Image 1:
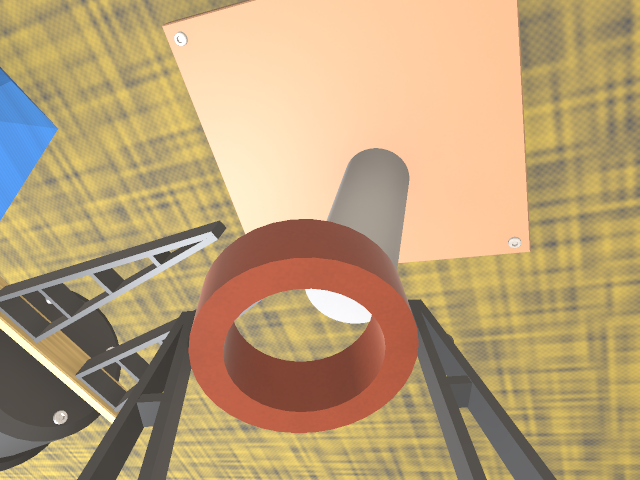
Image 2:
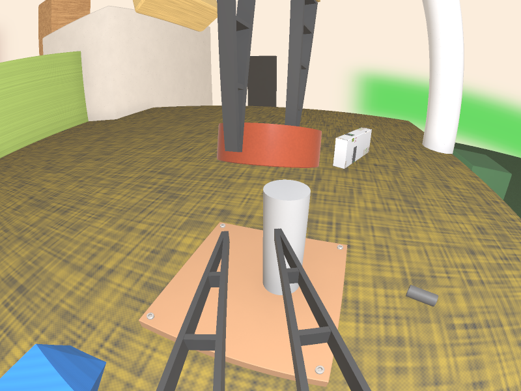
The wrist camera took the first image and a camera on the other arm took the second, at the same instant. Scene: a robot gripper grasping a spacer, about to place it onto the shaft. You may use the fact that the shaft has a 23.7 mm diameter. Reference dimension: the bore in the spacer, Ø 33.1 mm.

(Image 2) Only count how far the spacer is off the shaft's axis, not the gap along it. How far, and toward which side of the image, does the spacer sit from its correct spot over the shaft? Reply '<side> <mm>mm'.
left 9.4mm

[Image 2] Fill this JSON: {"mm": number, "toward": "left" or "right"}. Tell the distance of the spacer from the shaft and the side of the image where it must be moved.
{"mm": 9.4, "toward": "right"}

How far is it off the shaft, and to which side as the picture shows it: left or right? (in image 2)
9.4 mm to the left

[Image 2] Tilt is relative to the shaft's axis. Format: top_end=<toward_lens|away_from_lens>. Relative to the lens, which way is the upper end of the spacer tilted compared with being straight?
top_end=away_from_lens

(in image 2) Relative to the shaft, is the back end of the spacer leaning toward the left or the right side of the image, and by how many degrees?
Toward the right side, 3 degrees

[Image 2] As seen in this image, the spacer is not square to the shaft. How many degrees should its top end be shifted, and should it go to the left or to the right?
3 degrees, to the left

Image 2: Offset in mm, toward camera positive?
4.2 mm
